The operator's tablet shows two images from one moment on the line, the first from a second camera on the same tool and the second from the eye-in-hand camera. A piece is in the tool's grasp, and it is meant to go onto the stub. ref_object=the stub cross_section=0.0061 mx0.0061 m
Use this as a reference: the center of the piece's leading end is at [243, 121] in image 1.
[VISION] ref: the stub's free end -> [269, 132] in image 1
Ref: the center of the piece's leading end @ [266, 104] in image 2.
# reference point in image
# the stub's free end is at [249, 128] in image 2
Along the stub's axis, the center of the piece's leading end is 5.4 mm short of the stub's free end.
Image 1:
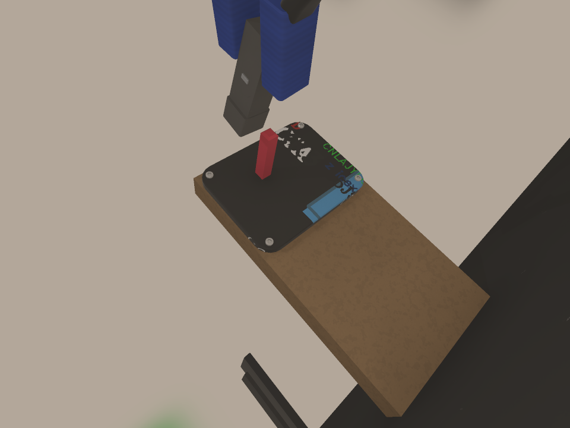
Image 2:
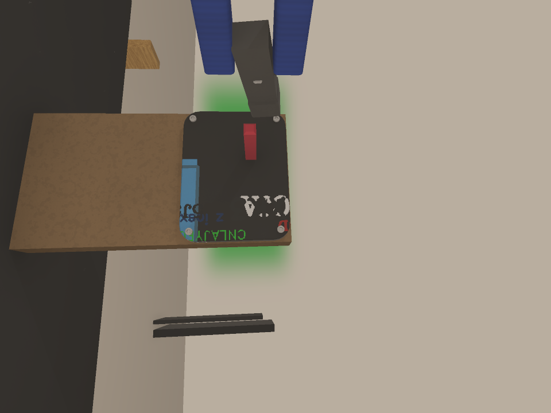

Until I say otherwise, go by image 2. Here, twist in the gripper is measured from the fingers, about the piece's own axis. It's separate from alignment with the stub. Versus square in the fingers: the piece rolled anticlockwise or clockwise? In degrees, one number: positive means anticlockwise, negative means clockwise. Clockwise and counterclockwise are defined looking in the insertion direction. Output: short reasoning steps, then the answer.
Across its leading end, its midline runs from [252, 104] to [280, 103]
Square in the fingers, that would run from [252, 105] to [280, 103]
So it's rolled about 1° clockwise
Final answer: -1
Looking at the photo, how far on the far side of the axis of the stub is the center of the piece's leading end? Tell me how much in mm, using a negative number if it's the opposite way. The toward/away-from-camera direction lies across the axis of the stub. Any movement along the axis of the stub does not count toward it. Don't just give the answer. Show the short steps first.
Image 2: leading end at [266, 104], stub at [249, 128]
Image 1: leading end at [243, 121], stub at [269, 132]
Let g be the gap along the axis, d the offset away from image 2's camera, and s the offset to the right in image 2
s ≈ 7.8 mm
In image 2 it looks 11.1 mm out along the axis: 0.48 g + 0.87 d - 0.04 s = 11.1
In image 1 it looks 2.6 mm out along the axis: 0.71 g - 0.51 d + 0.49 s = 2.6
Solving: g = 5.5 mm, d = 10.1 mm
Final answer: +10.1
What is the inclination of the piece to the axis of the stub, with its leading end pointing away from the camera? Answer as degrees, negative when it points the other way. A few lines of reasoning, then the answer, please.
If it were straight, the piece would be seen about 33° from end-on
It's seen about 30° from end-on
Its rear end leans 33 - 30 = 3° nearer to the camera, so its leading end points further from the camera
Final answer: +3
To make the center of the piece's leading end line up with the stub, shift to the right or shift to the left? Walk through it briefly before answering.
Leading end at [266, 104], stub at [249, 128]
Gap along the axis ≈ 5.4 mm
Pushed straight on, it lands at [265, 110]
Its miss has a component of 15.8 px to the right
Scale that way ≈ 2.03 px/mm
Offset = 15.8 / 2.03 = 7.8 mm
Final answer: Left
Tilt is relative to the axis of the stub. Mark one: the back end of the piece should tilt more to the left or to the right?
right
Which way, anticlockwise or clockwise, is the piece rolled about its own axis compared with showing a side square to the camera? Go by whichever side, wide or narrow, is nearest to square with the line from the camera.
Clockwise
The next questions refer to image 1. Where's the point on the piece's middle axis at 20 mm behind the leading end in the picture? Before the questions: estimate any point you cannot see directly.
[252, 88]
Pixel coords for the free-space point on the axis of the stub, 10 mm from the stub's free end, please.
[272, 116]
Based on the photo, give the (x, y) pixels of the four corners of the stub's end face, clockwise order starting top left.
[263, 131], [270, 128], [275, 133], [269, 137]
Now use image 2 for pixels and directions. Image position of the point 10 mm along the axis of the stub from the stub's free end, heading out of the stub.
[249, 117]
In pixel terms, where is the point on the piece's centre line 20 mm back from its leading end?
[260, 80]
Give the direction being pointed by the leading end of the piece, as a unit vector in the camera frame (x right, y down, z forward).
[0.08, 0.20, 0.98]
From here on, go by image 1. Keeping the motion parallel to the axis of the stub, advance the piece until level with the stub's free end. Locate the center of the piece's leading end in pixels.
[242, 130]
